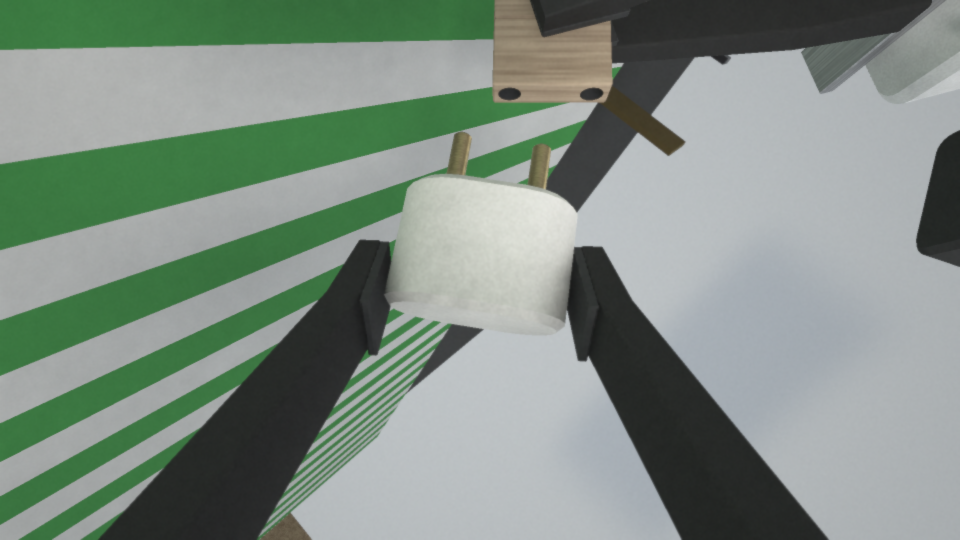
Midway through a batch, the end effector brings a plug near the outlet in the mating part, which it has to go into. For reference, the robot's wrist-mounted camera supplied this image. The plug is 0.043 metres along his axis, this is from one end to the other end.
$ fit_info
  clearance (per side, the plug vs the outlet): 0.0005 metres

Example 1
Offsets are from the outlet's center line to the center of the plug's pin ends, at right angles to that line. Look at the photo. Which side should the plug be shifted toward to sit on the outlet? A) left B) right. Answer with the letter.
B

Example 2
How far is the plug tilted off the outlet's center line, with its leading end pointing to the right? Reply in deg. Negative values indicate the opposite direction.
7

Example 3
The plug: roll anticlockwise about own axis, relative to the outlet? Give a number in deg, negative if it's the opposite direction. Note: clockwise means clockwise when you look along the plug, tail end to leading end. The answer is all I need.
-3

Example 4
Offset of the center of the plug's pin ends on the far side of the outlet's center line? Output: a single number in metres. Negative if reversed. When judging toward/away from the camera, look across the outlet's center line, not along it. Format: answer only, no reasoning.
0.0031

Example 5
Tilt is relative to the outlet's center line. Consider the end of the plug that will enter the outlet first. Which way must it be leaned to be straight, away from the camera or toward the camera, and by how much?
Toward the camera, 5°

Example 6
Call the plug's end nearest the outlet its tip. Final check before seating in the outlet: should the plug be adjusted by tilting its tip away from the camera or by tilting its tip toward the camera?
It should be adjusted by tilting its tip 5° toward the camera.
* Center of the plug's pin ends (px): (502, 141)
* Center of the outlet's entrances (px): (550, 94)
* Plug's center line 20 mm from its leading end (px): (489, 219)
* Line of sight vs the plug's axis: 60°
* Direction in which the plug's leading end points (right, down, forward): [0.16, -0.95, 0.26]
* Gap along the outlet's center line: 0.0101 m
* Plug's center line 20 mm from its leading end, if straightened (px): (500, 222)
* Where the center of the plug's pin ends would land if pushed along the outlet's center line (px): (503, 102)
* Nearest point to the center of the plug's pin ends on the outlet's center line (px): (550, 134)
